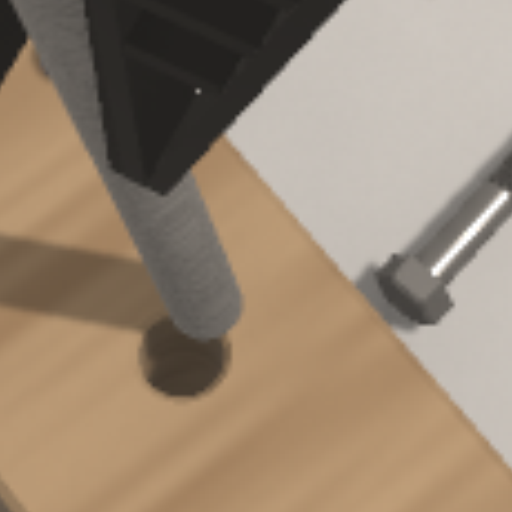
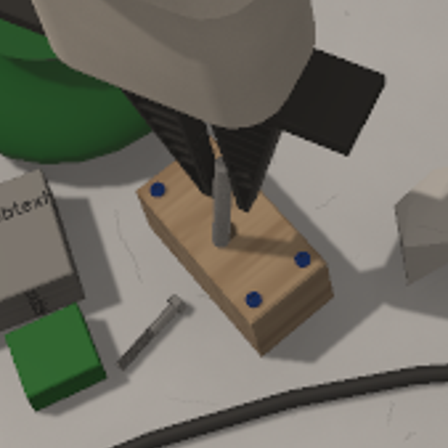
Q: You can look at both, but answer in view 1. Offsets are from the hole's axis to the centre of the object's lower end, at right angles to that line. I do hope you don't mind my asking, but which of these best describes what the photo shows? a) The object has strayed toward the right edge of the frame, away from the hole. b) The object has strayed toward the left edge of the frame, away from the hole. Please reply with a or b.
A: a
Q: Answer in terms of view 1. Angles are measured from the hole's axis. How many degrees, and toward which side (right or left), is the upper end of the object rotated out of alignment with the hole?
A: 8° to the left
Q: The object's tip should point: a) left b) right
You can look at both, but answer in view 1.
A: a
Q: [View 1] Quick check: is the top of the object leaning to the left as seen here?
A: Yes.
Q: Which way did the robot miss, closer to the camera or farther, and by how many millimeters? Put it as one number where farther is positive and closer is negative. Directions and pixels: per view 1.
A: +3.4 mm
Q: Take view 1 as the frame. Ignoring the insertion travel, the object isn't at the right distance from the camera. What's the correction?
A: Bring it closer to the camera.
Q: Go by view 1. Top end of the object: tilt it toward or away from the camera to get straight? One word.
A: toward
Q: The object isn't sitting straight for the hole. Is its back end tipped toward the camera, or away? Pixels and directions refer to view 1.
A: Away
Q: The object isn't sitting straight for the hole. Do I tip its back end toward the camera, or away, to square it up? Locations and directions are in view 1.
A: Toward
